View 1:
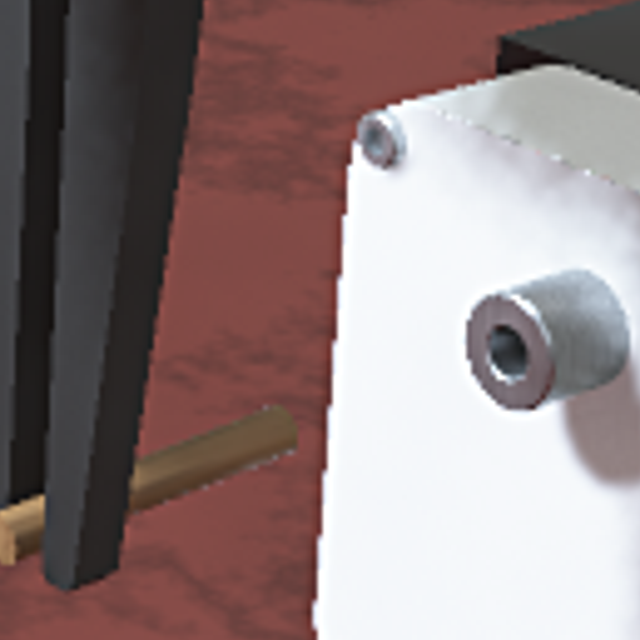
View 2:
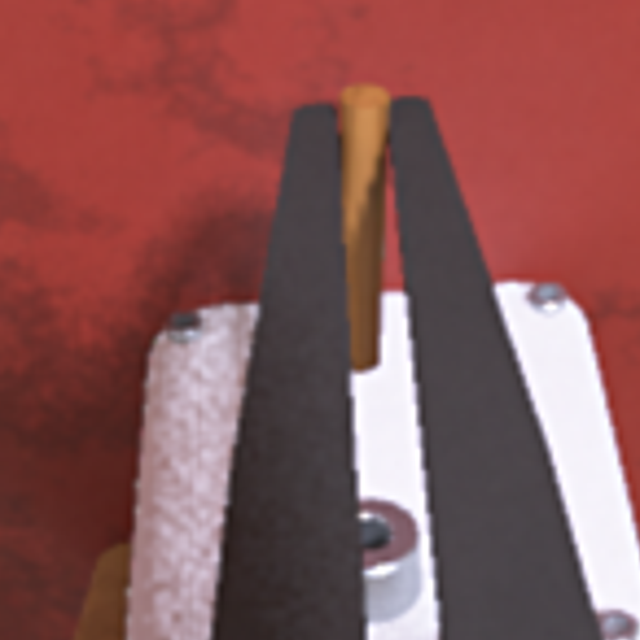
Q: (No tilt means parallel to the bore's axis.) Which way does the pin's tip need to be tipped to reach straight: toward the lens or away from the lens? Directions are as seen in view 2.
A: Away from the lens, by 6°.
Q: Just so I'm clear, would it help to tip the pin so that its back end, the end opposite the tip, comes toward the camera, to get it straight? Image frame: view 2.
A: Yes
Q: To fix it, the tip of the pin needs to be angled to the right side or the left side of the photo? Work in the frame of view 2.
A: It needs to be angled to the right side.
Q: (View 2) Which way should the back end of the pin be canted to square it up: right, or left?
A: It should be canted left.
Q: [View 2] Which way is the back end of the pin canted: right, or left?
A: It's canted right.
